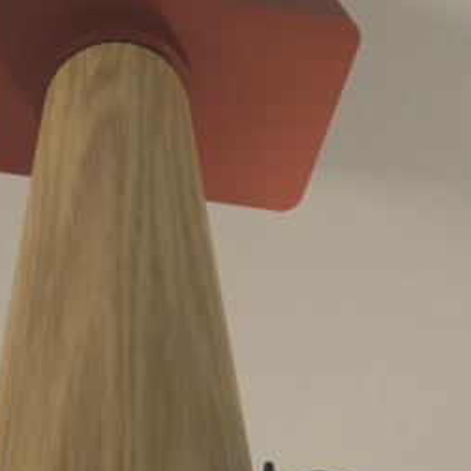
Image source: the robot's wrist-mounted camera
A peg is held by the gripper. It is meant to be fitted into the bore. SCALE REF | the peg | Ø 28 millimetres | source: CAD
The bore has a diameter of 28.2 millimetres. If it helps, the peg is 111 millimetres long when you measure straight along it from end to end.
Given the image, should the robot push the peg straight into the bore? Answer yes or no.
Yes. It's lined up and straight, so guide it straight in.

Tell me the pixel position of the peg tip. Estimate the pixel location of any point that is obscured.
(116, 114)

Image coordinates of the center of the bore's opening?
(115, 110)

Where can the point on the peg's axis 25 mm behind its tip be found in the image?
(116, 175)

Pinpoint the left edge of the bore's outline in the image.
(44, 115)

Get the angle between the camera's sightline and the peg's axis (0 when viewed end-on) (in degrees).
24°

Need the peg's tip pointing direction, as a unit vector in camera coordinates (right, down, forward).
[0.00, -0.61, 0.79]

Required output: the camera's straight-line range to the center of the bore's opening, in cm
16.1 cm

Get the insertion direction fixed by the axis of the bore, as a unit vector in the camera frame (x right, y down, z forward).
[-0.03, -0.63, 0.77]

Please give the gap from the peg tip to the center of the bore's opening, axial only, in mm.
1.6 mm

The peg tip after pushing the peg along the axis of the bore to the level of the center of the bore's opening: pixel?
(116, 110)
